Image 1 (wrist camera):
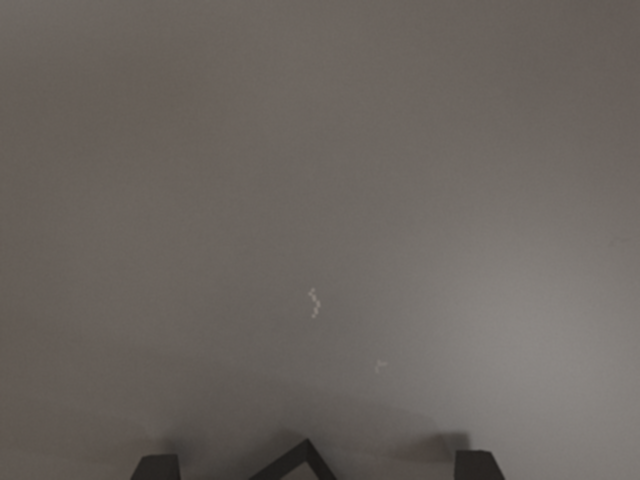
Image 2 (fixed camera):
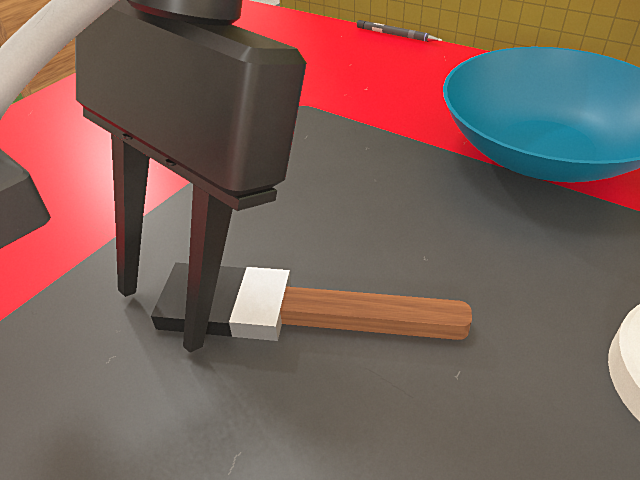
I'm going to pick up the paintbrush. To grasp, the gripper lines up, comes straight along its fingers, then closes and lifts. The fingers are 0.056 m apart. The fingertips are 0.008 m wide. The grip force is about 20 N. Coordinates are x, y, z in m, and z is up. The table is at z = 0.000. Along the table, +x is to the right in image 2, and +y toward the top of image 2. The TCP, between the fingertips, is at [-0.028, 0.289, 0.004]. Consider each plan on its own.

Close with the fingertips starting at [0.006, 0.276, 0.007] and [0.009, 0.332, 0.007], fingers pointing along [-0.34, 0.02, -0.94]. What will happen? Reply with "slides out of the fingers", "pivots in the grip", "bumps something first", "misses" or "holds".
holds

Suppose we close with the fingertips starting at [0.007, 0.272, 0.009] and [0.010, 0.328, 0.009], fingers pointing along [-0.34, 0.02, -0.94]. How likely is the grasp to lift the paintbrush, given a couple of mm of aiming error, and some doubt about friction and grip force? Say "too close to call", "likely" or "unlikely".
likely

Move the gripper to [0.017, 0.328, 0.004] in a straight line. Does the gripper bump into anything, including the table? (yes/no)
yes
